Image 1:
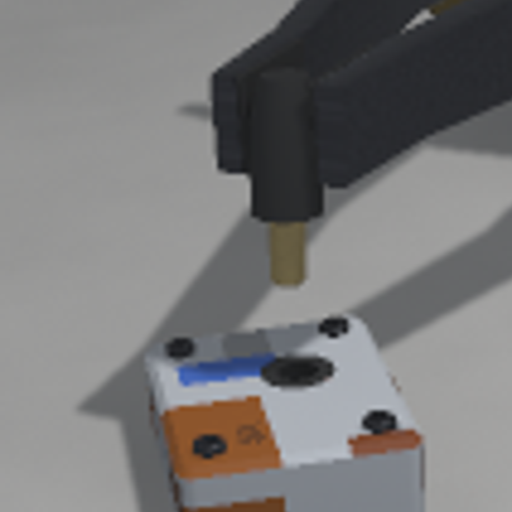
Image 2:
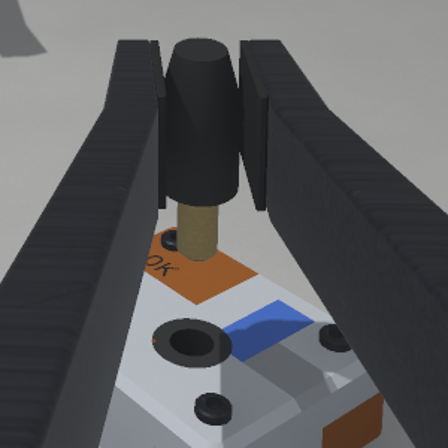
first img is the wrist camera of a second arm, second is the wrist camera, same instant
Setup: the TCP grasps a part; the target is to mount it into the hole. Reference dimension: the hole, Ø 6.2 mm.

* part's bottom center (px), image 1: (288, 283)
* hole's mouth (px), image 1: (297, 371)
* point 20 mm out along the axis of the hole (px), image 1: (289, 249)
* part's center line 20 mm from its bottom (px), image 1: (286, 151)
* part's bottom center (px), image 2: (197, 252)
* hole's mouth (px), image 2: (191, 342)
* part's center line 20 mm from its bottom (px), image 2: (199, 125)
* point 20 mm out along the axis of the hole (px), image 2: (192, 215)
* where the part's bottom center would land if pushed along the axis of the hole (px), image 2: (196, 343)
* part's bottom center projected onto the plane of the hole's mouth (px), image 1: (294, 370)
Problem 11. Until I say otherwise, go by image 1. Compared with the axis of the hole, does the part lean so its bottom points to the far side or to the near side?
near side
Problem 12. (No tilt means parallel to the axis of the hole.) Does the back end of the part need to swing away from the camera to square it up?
No
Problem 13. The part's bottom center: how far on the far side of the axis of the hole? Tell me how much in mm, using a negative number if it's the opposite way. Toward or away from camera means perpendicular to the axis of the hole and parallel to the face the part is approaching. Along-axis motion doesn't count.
0.5
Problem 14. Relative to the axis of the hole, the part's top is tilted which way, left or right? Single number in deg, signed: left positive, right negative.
-3
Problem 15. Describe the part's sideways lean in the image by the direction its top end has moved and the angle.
Right, 3°
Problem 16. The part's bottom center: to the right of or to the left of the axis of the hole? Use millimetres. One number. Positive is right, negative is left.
-0.4
